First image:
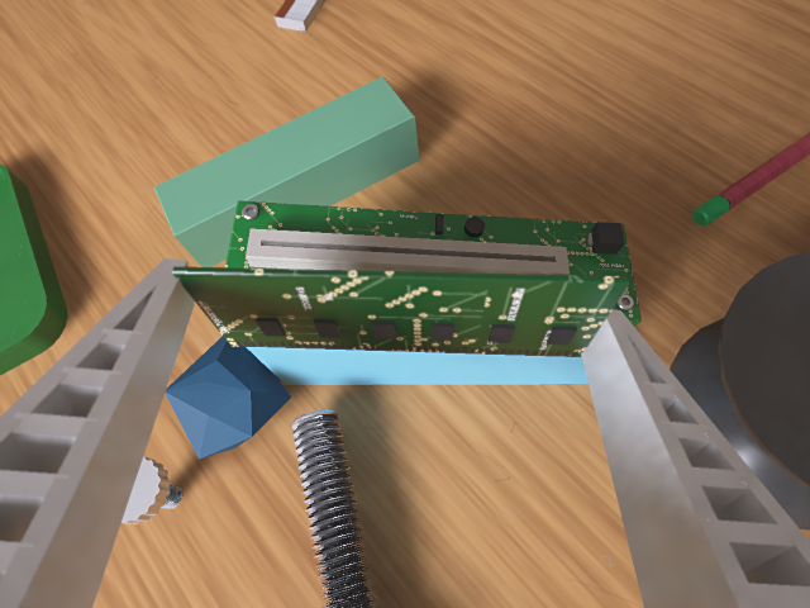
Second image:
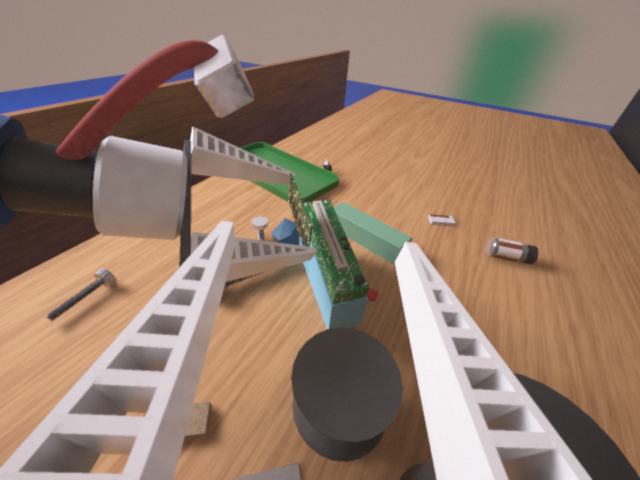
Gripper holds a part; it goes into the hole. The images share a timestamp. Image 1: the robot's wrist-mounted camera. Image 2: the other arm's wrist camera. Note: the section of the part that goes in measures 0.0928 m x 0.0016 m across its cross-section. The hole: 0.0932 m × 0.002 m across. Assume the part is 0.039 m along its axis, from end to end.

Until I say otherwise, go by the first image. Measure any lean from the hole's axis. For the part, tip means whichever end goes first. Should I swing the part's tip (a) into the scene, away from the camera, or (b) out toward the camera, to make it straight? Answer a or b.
a
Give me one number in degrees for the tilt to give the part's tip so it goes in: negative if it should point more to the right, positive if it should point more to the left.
+7°
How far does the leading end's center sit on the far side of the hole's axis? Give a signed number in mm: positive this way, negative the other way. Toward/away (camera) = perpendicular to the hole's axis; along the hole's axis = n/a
-37
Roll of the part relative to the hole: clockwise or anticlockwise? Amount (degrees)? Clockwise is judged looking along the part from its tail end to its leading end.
Clockwise, 2°
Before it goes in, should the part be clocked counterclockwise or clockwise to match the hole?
counterclockwise
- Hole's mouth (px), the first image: (410, 251)
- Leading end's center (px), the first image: (402, 349)
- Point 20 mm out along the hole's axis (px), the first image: (416, 215)
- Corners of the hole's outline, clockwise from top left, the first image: (267, 240), (549, 256), (549, 261), (266, 245)
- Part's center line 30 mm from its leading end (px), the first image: (396, 294)
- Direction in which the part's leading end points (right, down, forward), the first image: [0.05, 0.48, 0.88]
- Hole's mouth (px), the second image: (329, 230)
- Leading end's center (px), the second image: (297, 227)
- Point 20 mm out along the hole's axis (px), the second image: (331, 218)
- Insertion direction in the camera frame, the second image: [-0.10, 0.65, 0.76]
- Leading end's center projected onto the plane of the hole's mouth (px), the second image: (296, 233)
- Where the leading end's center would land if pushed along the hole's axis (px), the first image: (399, 362)
